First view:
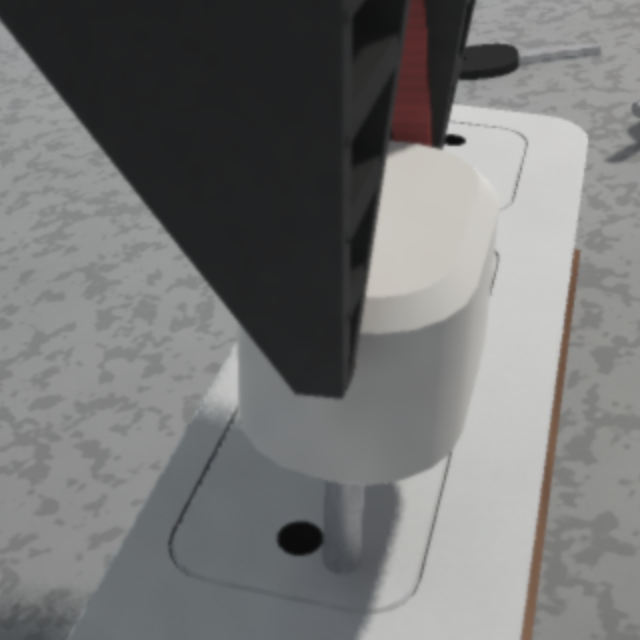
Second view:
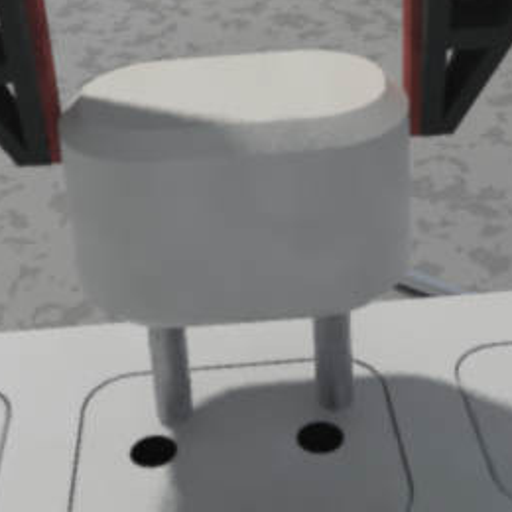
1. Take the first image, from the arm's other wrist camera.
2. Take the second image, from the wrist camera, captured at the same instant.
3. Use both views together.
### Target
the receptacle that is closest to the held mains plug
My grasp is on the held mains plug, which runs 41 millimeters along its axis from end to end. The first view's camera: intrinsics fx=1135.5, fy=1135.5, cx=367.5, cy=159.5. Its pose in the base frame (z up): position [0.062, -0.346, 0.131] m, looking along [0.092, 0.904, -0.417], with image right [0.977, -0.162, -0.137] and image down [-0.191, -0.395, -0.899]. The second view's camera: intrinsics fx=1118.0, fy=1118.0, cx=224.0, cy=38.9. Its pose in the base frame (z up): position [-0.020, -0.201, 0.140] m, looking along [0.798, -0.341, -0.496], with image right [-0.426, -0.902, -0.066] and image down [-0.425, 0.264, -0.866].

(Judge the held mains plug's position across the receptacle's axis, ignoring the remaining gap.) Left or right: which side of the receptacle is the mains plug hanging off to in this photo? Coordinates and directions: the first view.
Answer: right

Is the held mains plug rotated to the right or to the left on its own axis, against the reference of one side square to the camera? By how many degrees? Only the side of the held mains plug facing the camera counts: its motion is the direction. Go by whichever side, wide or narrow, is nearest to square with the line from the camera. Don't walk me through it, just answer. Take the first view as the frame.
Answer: 12 degrees left

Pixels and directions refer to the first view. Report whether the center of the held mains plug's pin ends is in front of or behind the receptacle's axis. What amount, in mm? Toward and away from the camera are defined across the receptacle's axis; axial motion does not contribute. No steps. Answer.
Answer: 4 mm in front

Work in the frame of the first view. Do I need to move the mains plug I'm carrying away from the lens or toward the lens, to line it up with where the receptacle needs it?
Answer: I need to move it away from the lens.

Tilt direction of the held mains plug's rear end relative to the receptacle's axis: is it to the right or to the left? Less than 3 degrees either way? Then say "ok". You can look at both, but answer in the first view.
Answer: ok

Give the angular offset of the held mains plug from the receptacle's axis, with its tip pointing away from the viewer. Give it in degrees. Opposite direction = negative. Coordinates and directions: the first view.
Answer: 0
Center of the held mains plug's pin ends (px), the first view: (361, 503)
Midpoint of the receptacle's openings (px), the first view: (321, 482)
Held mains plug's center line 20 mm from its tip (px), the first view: (368, 371)
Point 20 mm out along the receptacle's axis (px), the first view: (323, 351)
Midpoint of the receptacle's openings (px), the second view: (236, 444)
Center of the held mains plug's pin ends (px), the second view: (255, 408)
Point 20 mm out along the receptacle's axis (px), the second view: (224, 293)
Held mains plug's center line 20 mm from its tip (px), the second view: (244, 260)
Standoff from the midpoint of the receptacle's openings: 0 mm
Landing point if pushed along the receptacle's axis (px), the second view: (255, 409)
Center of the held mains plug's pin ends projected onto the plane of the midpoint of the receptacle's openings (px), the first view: (361, 504)
